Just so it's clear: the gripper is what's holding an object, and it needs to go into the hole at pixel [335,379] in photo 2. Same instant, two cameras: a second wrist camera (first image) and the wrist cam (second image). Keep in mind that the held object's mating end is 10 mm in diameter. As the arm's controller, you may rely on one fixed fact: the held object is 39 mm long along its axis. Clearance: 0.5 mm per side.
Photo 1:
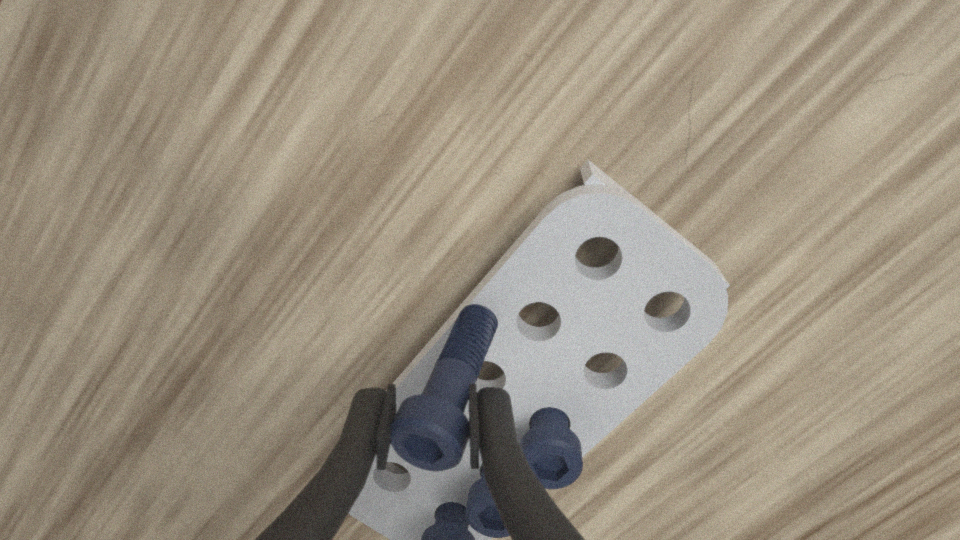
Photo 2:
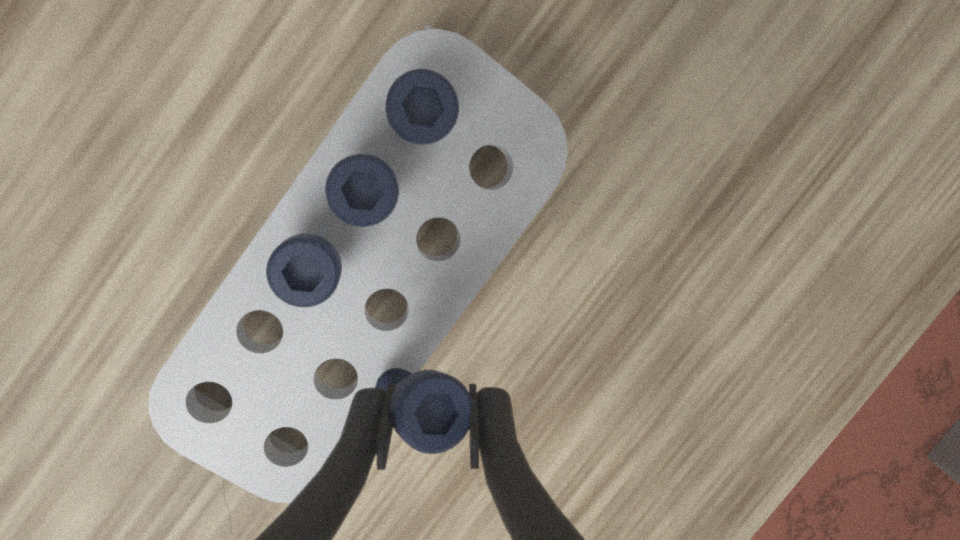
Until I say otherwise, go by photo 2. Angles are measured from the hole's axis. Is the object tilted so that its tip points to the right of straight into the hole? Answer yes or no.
no
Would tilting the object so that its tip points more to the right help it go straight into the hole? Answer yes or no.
yes
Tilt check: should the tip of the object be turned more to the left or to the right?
right
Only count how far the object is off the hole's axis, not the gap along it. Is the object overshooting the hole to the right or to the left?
right
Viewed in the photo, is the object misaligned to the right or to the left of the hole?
Right
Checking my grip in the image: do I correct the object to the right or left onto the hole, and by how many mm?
Left, 14.7 mm
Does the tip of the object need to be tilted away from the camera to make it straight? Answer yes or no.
no
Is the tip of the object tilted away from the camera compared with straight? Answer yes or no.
yes
